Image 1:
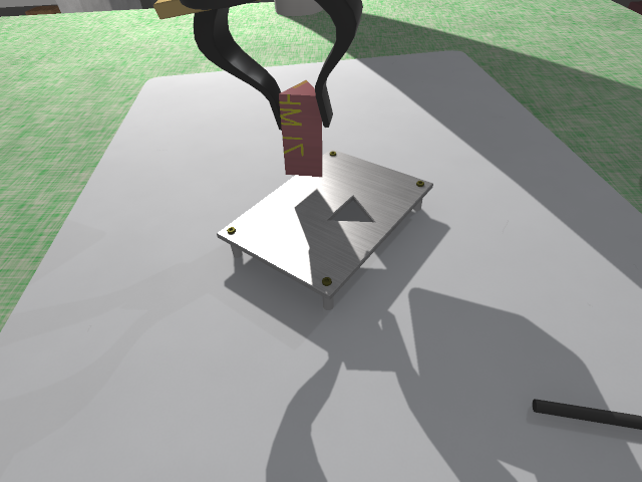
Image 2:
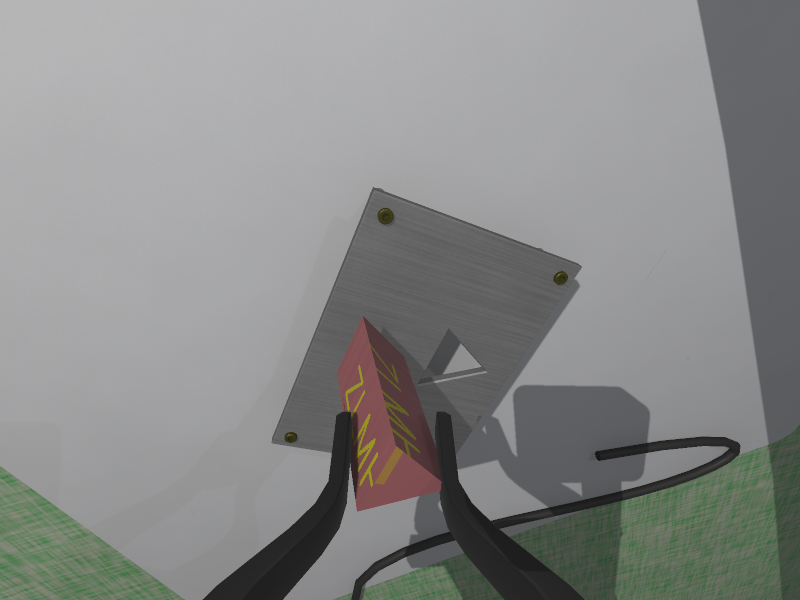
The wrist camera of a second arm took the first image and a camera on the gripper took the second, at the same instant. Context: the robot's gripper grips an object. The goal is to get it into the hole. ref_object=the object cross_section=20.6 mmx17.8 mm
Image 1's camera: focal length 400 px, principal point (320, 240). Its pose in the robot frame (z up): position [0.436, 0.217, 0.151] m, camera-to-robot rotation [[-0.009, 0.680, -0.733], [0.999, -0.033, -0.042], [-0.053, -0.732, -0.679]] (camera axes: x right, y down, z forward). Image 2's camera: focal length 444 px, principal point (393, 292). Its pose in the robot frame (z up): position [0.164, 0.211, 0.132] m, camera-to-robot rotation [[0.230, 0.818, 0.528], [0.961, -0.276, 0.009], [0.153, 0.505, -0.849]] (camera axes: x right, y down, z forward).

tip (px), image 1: (305, 169)
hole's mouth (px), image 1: (351, 212)
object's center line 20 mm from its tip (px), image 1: (304, 137)
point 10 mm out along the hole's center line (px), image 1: (351, 196)
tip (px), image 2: (368, 348)
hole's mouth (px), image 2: (451, 363)
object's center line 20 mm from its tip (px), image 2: (380, 396)
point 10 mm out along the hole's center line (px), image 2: (459, 382)
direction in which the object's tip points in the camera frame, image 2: [-0.20, -0.51, 0.84]
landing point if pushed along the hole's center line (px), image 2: (364, 326)
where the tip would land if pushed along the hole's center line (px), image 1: (307, 186)

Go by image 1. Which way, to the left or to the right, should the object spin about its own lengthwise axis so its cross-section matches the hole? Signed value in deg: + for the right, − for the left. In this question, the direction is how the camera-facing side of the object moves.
0.8

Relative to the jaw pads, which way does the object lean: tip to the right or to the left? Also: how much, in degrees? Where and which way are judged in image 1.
11.5° left

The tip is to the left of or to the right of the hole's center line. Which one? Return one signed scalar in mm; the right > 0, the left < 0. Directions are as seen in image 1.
-23.6

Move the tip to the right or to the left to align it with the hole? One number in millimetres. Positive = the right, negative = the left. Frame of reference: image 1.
23.6

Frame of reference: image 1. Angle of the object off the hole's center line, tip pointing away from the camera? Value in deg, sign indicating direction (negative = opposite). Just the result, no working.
1.3

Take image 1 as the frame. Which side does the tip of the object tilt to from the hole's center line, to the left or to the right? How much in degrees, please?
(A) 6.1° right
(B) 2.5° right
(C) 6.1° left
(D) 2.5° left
D

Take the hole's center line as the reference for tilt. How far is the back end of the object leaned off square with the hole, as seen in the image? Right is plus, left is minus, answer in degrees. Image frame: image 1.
2.5°

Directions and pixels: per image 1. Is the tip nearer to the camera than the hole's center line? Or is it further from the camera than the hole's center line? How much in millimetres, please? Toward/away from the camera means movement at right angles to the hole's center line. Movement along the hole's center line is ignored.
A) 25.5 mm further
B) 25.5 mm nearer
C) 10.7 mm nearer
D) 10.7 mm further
A

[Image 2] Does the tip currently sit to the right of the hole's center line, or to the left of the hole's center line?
left

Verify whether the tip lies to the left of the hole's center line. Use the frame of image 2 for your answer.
yes
